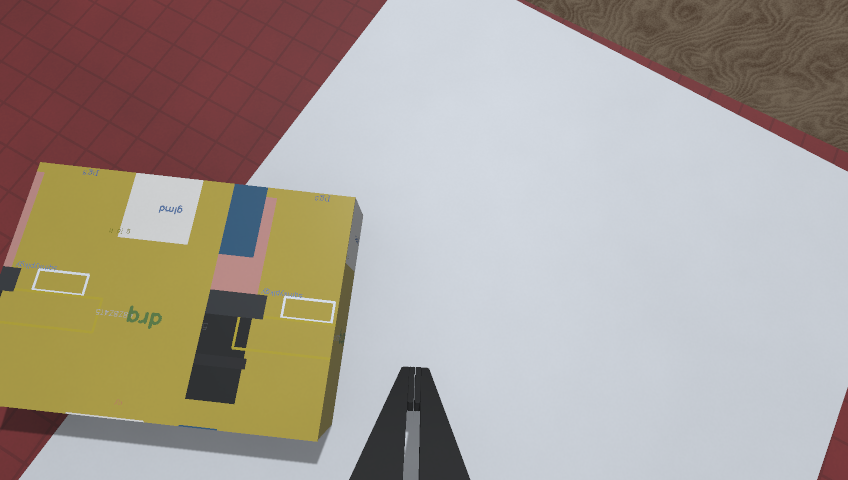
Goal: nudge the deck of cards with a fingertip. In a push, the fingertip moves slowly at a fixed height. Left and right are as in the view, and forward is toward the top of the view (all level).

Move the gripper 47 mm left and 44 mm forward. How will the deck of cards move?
It slides, and turns counterclockwise by about 15° (seen from above).
